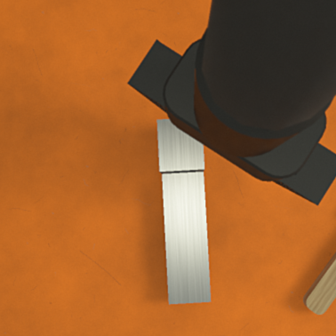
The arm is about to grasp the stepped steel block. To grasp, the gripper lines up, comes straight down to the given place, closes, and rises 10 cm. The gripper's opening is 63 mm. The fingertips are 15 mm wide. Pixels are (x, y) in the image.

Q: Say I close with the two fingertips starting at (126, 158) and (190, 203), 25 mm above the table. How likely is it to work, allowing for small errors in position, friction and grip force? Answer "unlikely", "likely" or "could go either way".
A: unlikely
